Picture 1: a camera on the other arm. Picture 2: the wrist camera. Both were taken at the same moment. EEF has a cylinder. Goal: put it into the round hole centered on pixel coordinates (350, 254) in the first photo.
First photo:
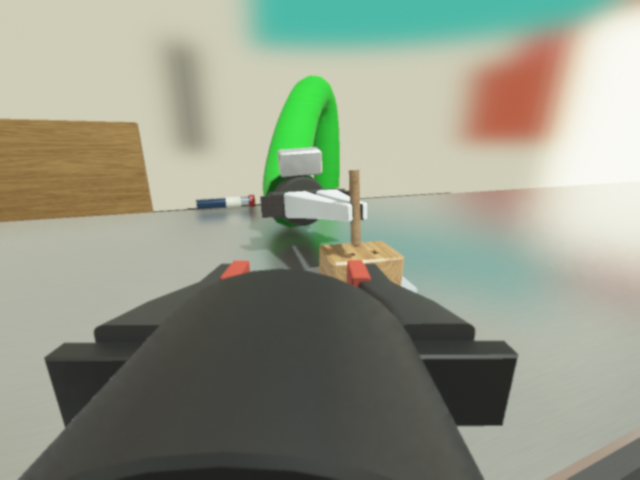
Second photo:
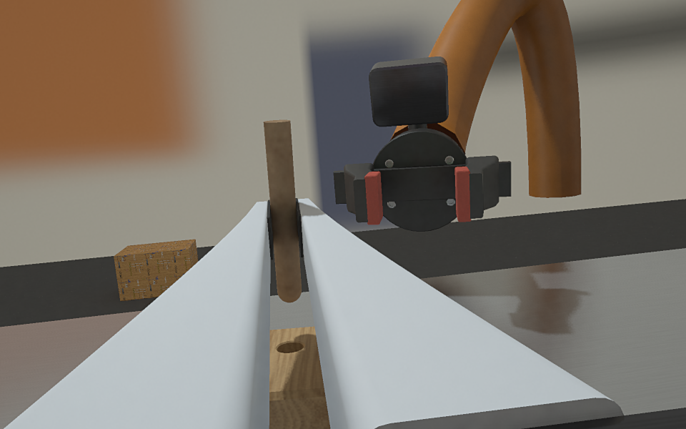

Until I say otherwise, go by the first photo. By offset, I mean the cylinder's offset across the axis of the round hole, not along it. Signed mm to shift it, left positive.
3.7 mm

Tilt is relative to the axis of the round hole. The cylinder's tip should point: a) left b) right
a

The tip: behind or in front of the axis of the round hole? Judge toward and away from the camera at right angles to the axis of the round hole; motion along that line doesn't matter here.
In front

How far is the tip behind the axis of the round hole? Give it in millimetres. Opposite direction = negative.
-10.2

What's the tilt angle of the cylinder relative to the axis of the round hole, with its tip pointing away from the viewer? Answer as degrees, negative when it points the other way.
-6

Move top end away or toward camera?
toward
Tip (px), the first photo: (356, 246)
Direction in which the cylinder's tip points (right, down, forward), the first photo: [0.05, 0.98, 0.20]
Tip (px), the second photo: (290, 301)
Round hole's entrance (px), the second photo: (290, 346)
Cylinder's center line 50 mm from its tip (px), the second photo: (278, 136)
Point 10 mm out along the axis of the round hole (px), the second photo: (287, 313)
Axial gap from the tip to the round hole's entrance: 9.8 mm
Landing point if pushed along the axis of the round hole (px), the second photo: (293, 331)
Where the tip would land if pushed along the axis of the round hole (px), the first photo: (355, 259)
